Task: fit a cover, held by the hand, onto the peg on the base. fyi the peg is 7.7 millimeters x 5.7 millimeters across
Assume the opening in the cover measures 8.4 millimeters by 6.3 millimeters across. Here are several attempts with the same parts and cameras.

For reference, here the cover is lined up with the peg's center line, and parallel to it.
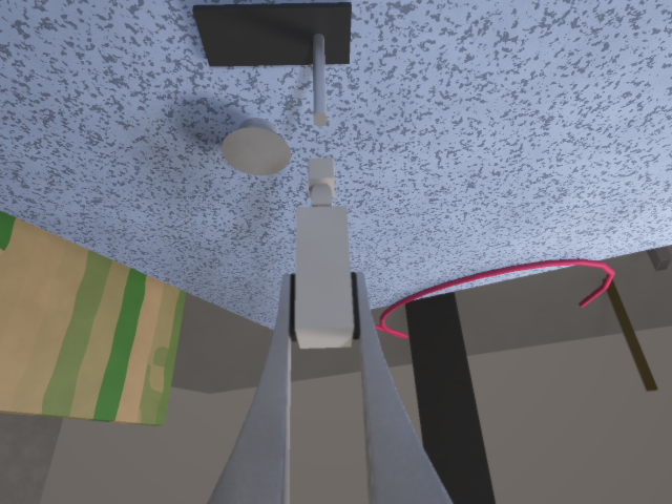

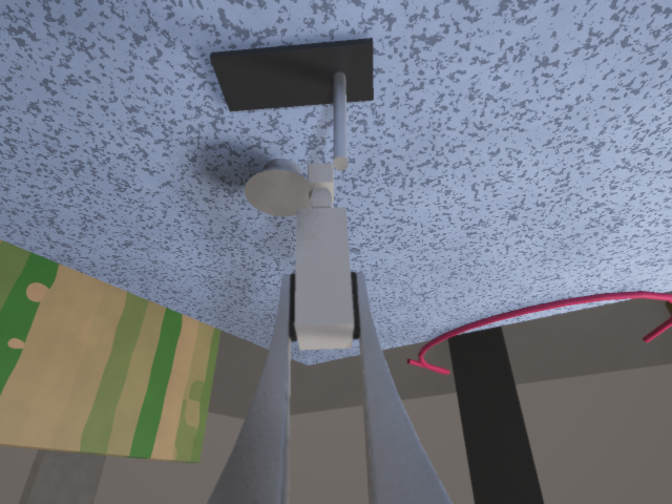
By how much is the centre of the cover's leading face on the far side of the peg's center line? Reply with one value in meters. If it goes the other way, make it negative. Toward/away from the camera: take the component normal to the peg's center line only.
0.0036
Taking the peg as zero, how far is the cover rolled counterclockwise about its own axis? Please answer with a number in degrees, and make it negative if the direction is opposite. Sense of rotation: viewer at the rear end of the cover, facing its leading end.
-5.2
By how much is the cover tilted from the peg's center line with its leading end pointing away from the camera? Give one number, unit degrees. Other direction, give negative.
0.0
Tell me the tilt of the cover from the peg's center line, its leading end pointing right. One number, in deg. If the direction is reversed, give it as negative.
-2.1

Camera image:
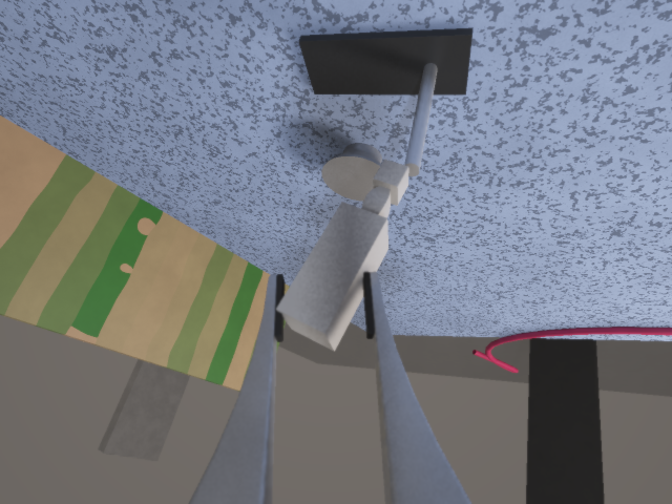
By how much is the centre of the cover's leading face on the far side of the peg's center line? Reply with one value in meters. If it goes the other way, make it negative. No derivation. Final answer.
0.0011
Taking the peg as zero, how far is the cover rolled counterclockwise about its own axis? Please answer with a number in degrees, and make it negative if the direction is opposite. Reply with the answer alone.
-3.5
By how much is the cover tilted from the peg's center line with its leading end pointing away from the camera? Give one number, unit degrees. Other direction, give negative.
-1.1
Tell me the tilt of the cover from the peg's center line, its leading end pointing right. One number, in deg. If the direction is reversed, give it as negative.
14.8

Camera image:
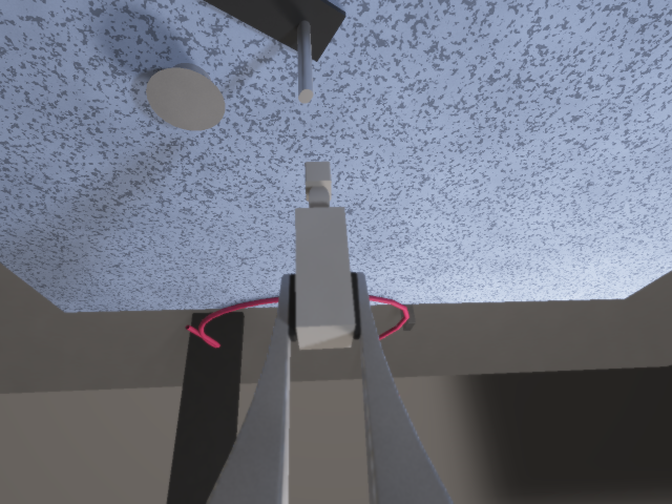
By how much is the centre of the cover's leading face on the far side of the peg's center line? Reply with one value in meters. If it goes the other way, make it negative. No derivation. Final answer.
0.0034
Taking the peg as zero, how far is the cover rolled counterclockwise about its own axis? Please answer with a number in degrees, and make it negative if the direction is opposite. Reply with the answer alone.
31.1
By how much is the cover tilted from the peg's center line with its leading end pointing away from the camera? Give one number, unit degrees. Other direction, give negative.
0.0
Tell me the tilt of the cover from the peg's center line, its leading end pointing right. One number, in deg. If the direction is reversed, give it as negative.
0.0

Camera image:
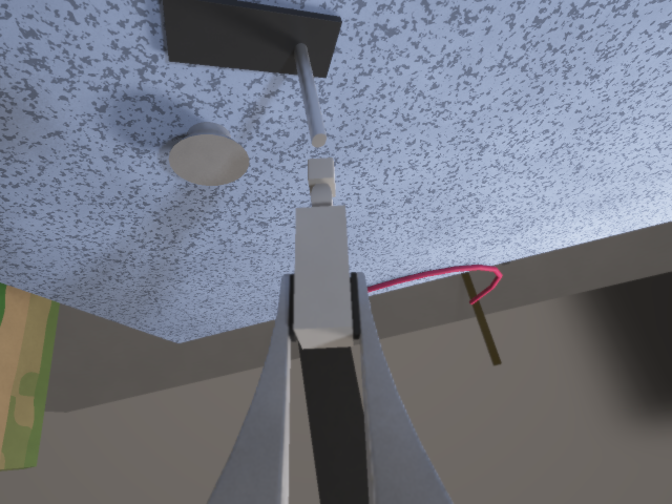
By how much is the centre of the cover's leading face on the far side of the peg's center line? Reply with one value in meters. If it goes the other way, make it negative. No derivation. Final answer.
0.0036
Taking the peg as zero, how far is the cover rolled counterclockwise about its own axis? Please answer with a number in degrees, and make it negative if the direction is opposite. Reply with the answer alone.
18.1
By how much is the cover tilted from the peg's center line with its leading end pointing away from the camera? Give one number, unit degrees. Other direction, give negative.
3.1
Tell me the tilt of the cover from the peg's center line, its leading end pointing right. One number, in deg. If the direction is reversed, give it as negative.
7.9

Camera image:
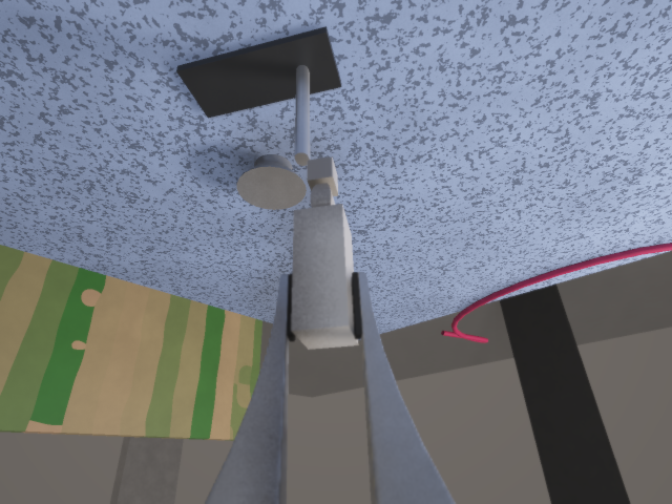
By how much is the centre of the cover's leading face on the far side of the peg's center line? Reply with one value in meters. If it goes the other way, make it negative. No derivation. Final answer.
-0.0024
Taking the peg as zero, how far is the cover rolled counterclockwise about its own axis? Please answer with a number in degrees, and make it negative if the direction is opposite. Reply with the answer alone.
-3.3
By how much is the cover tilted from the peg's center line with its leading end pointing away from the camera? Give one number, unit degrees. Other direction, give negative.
-0.3
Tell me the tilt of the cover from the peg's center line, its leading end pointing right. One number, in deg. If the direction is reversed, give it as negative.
-0.1

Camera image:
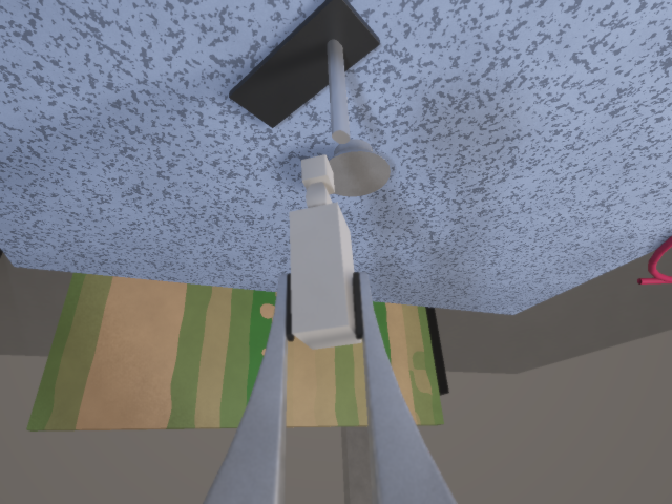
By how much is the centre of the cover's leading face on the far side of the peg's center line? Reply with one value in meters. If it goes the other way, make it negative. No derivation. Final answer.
0.0078
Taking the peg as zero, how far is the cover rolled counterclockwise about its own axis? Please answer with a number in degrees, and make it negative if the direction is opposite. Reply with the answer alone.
-27.3
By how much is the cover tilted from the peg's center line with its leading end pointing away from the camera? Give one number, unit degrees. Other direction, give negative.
-0.5
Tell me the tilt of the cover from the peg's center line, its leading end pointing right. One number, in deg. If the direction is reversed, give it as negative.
-1.6

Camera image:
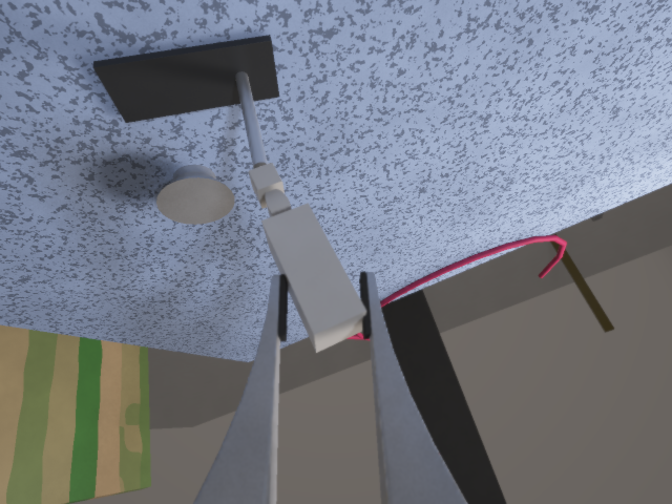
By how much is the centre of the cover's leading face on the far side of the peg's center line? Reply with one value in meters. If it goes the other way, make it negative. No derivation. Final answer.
0.0003
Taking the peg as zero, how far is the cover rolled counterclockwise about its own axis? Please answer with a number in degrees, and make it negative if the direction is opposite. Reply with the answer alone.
0.0
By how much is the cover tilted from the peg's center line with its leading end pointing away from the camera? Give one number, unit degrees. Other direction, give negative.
-0.9
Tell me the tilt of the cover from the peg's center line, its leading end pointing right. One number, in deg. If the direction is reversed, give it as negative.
-11.3
